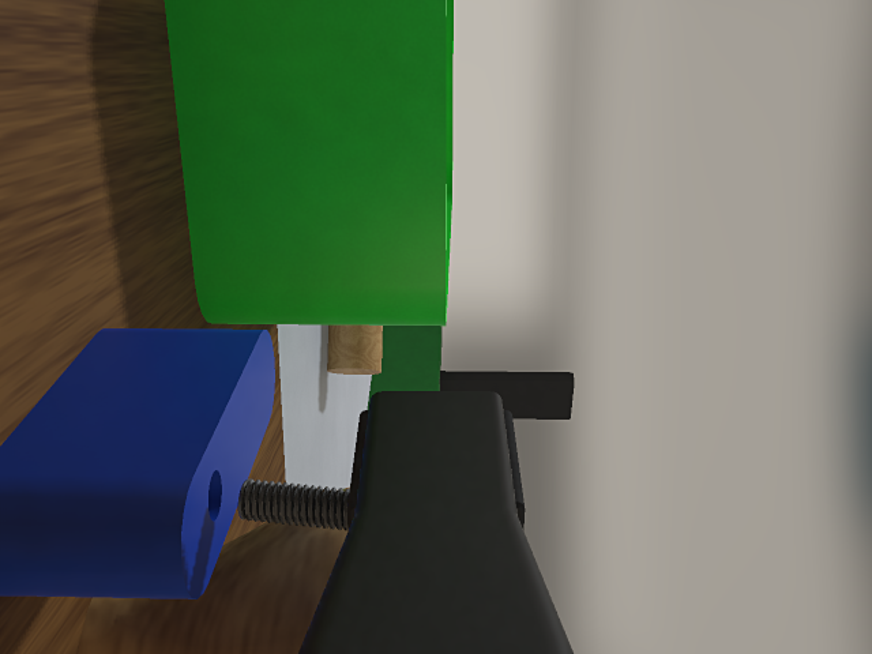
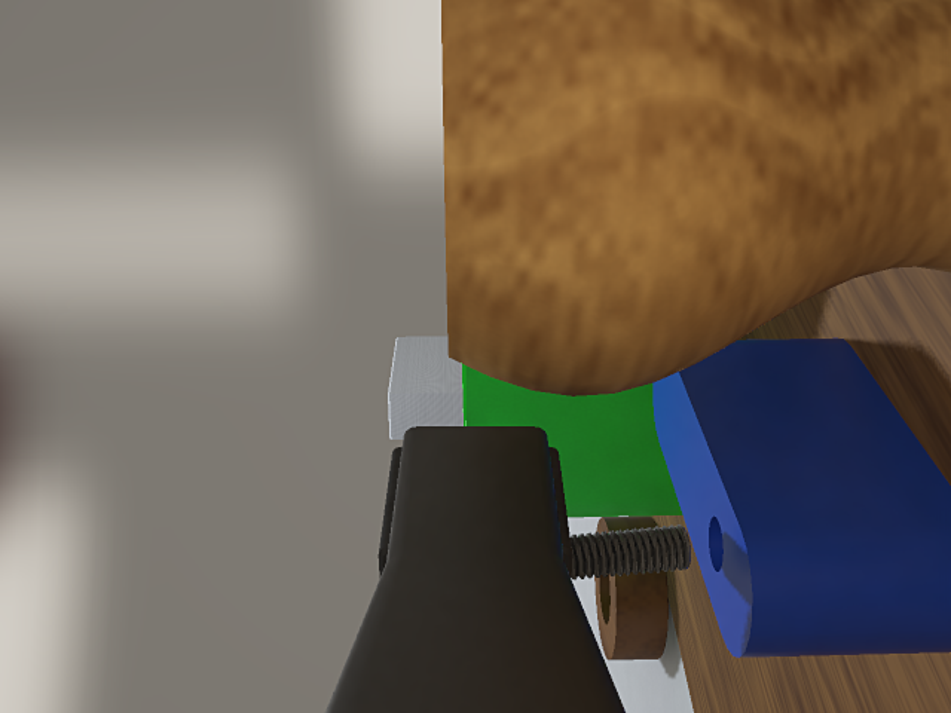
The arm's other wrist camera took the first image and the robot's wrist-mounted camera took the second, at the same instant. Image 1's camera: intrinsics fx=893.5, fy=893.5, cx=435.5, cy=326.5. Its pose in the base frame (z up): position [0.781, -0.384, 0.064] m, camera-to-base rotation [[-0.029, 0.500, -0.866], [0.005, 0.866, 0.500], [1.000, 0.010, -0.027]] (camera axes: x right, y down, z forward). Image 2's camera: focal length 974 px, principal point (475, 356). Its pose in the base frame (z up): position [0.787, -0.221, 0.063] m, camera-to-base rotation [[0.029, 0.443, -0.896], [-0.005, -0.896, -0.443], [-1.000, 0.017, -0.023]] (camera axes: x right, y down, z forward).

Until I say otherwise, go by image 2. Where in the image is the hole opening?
(715, 544)
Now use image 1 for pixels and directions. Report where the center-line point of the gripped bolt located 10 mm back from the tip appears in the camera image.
(312, 506)
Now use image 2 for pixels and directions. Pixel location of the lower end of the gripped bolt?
(683, 547)
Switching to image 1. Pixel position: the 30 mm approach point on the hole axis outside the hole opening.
(424, 498)
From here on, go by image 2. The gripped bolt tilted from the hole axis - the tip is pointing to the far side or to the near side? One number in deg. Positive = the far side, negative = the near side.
6
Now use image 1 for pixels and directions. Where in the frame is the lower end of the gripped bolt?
(244, 499)
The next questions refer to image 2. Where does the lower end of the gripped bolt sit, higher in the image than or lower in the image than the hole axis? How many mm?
0 mm
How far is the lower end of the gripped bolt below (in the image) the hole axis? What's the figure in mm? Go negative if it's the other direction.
0
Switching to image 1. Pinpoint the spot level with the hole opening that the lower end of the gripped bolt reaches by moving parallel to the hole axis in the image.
(214, 498)
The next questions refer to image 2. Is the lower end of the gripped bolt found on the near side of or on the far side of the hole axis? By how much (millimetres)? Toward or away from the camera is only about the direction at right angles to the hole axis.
near side, 1 mm
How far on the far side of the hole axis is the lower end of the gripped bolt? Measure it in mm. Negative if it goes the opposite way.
-1
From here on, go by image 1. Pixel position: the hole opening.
(215, 495)
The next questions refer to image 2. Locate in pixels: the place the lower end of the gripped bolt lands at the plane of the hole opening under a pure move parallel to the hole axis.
(716, 546)
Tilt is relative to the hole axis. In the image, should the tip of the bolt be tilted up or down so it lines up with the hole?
down
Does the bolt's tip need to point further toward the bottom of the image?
Yes
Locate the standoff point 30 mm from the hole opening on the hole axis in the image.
(487, 549)
